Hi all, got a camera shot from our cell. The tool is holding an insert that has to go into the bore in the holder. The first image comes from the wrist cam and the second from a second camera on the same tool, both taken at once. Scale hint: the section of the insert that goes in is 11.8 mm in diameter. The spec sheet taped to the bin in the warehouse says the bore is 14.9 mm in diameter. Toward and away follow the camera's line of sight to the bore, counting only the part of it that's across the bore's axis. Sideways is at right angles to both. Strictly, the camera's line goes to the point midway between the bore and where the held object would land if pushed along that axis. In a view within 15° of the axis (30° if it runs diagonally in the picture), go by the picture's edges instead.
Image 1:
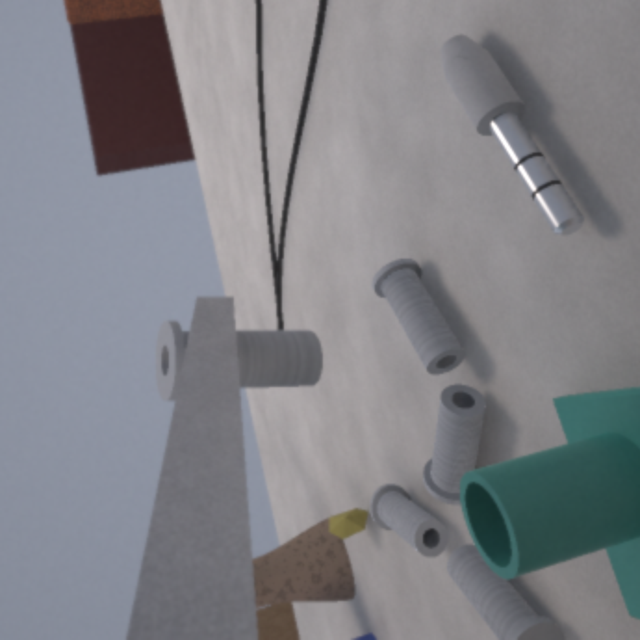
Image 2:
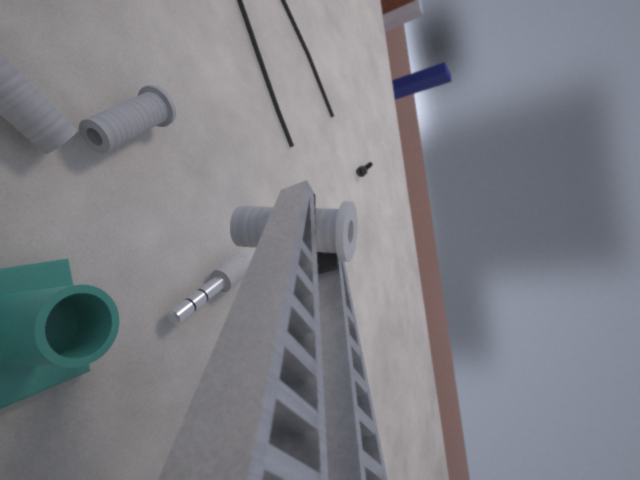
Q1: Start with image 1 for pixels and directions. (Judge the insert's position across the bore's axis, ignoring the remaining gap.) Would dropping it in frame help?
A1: Yes
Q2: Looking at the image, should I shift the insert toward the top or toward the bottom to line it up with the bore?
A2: Shift it toward the bottom of the image.
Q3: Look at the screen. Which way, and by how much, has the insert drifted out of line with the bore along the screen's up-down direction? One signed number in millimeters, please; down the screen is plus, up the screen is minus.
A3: -38.5 mm
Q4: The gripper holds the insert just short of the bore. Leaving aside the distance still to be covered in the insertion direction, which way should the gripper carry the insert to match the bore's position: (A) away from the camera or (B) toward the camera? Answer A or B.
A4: B
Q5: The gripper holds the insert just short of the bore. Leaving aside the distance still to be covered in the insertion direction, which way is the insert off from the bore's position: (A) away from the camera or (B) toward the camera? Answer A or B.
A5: A
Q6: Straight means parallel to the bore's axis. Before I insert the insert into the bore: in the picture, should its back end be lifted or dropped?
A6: Dropped
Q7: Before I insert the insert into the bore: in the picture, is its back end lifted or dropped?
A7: Lifted
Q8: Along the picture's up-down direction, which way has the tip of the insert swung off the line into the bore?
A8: Downward
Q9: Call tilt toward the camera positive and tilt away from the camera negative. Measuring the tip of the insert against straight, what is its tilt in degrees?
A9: -12°
